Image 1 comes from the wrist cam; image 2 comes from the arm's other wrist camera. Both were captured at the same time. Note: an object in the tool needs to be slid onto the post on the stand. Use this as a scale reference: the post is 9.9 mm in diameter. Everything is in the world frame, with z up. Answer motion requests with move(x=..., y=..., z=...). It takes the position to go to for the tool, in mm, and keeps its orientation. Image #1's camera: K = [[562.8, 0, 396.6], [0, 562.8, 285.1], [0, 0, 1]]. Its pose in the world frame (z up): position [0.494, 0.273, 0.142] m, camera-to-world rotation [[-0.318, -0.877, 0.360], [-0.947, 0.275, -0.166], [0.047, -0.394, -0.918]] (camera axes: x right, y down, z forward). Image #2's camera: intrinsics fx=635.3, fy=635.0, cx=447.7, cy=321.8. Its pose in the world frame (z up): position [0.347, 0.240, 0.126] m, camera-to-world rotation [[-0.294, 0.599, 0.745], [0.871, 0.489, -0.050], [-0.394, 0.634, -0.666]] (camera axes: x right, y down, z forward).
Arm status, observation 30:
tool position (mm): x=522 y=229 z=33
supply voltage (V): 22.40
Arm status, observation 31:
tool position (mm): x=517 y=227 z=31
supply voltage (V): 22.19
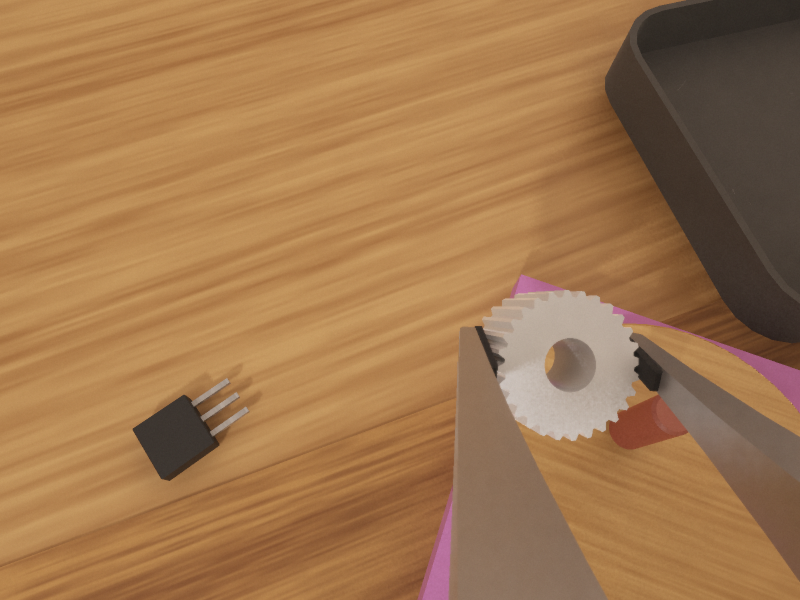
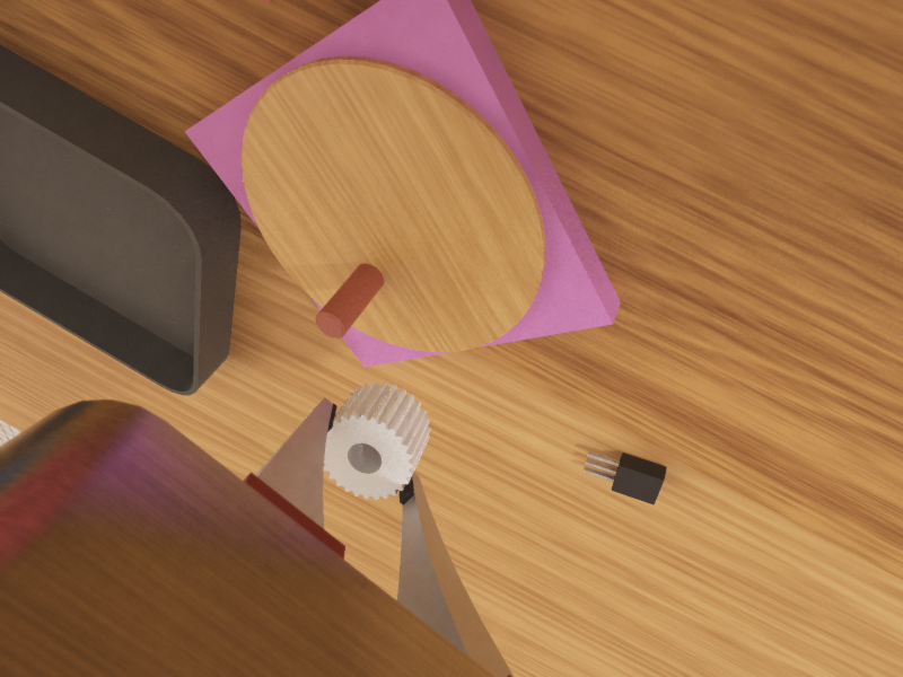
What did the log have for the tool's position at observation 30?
x=522 y=229 z=33

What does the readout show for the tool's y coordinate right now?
227 mm

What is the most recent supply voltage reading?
22.19 V
